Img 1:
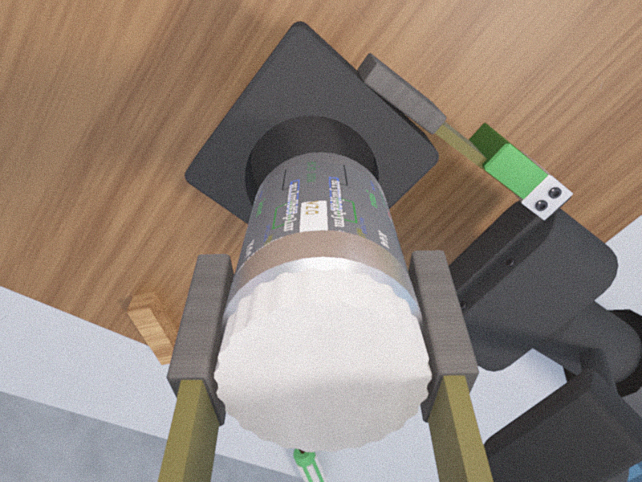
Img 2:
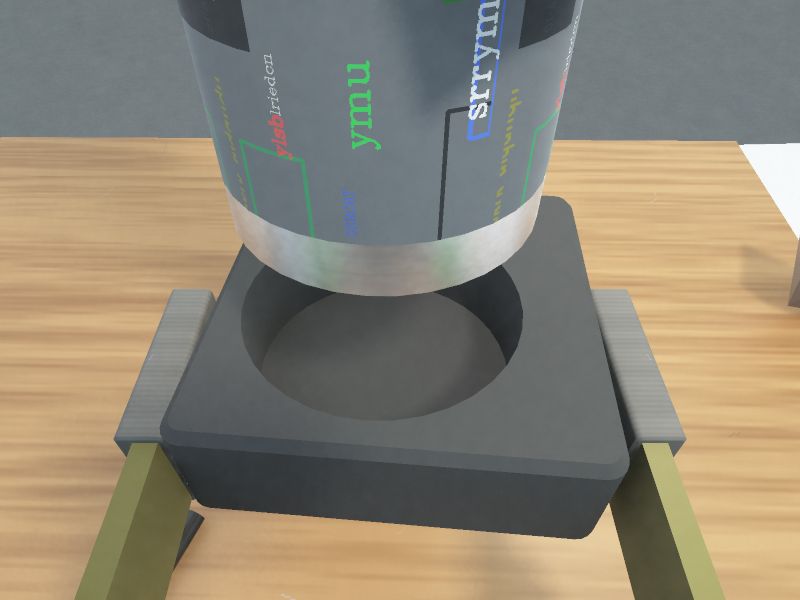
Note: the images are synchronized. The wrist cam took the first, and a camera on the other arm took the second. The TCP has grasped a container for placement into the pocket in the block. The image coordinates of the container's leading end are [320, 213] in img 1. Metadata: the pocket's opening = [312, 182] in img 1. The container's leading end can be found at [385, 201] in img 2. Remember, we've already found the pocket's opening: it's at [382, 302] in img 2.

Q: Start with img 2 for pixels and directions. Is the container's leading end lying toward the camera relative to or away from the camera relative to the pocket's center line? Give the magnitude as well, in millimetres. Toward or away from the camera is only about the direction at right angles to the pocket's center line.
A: 3.5 mm toward
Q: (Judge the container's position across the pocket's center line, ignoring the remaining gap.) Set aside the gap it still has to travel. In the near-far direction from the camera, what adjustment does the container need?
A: Move it farther from the camera.
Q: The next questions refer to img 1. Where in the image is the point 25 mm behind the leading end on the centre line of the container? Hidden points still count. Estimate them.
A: [320, 246]
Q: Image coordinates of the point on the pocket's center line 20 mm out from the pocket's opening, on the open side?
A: [311, 202]
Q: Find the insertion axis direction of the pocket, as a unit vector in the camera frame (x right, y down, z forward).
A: [-0.01, -0.51, 0.86]
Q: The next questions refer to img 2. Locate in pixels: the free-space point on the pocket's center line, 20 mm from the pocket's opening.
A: [380, 227]
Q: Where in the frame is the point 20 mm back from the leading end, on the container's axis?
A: [383, 91]
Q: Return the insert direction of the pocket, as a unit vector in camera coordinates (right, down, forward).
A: [0.00, 0.71, 0.70]
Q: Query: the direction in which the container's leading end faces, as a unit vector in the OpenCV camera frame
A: [0.00, 0.71, 0.70]
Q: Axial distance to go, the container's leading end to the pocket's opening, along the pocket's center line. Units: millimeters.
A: 28.4 mm
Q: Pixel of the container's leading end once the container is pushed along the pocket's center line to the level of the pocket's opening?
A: [387, 313]
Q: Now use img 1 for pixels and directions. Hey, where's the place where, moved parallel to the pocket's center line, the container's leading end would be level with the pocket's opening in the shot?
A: [319, 185]
